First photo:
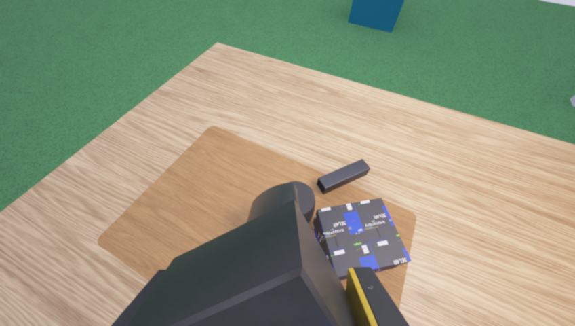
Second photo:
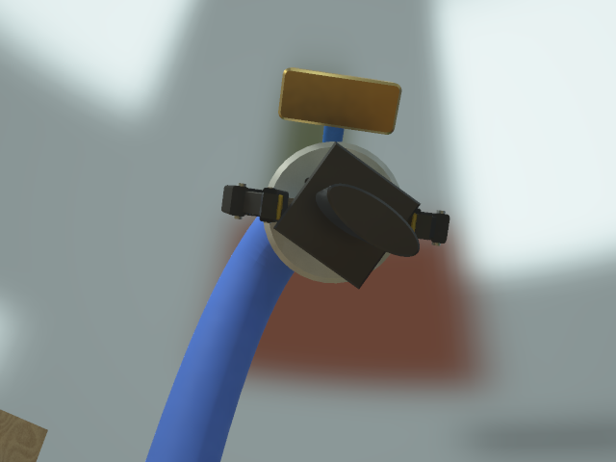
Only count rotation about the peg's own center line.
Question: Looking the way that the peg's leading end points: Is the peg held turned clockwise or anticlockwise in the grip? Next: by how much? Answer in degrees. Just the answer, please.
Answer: Anticlockwise, 28°
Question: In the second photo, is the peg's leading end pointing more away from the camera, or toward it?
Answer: Toward
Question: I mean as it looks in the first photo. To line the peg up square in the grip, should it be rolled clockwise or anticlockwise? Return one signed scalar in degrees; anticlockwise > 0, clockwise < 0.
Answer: -28
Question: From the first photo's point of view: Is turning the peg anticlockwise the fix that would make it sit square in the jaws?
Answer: No
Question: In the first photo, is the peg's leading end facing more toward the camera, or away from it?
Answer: Away
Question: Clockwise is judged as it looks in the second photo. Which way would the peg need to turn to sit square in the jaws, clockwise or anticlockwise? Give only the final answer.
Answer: Anticlockwise
